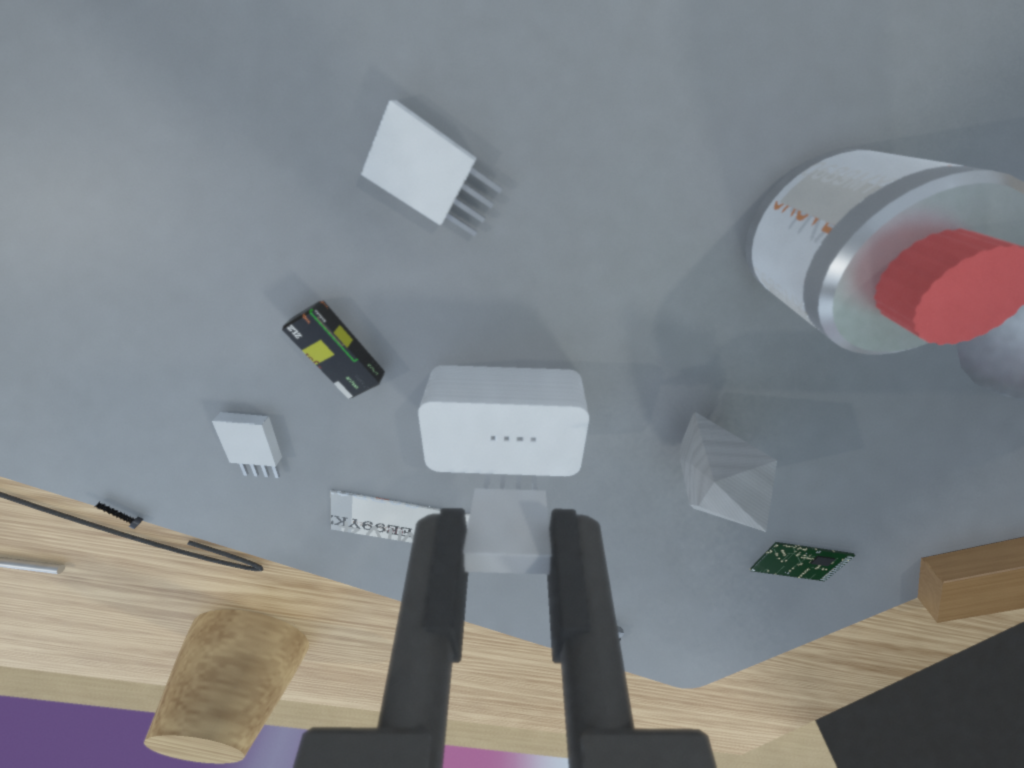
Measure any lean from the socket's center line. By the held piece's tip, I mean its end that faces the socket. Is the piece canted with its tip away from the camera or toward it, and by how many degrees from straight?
Tip away from the camera, 14°
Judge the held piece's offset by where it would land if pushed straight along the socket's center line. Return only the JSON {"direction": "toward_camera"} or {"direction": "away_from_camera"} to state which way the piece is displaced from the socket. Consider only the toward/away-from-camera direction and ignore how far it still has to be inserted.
{"direction": "toward_camera"}
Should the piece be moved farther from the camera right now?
Yes
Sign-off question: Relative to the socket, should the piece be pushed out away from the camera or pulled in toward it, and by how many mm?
Out away from the camera, 4.0 mm
